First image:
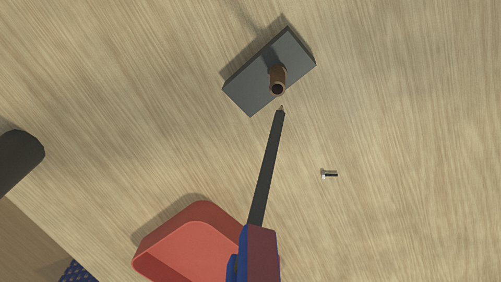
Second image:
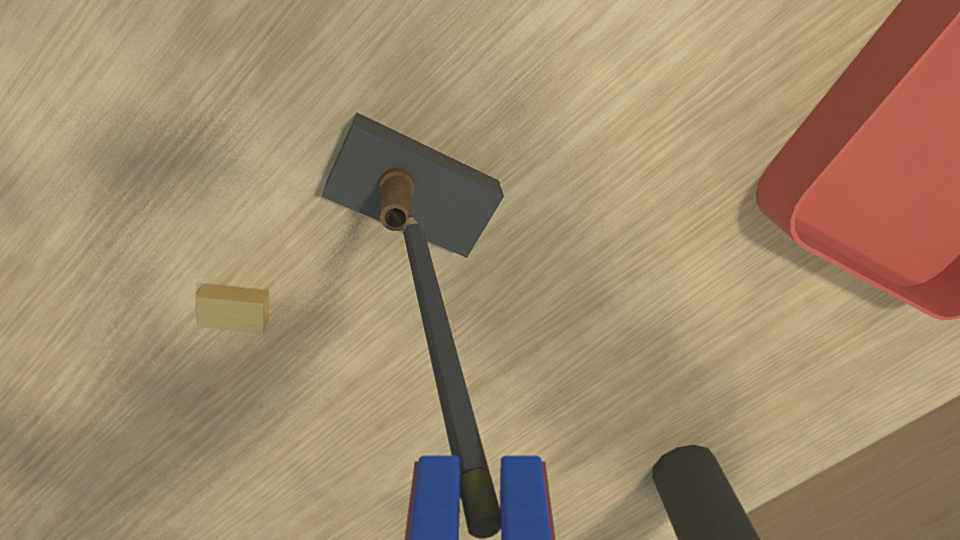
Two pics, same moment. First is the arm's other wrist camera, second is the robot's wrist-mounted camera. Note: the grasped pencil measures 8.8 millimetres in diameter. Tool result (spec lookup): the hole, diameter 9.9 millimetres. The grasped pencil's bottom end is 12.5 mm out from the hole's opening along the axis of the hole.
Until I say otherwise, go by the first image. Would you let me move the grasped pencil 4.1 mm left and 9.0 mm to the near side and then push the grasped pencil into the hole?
Not yet. Swing the grasped pencil's rear end 6.6 deg right and 5.1 deg to the near side, pivoting on its leading end. Then make that move, and guide it straight in.
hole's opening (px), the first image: [277, 89]
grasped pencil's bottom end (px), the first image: [281, 105]
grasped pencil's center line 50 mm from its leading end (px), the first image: [273, 141]
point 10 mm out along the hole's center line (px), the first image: [277, 93]
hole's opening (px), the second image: [395, 217]
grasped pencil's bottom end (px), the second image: [409, 215]
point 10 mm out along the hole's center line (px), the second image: [394, 227]
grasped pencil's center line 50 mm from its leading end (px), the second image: [426, 284]
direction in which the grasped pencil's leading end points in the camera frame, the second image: [-0.22, -0.58, 0.79]
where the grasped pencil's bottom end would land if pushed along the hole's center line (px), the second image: [409, 203]
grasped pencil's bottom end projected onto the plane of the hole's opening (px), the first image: [282, 98]
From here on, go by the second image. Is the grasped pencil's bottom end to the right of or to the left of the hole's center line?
right
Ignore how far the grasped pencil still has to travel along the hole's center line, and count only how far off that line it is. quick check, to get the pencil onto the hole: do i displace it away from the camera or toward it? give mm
away from the camera, 7.6 mm
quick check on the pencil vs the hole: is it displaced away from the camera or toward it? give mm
toward the camera, 7.6 mm
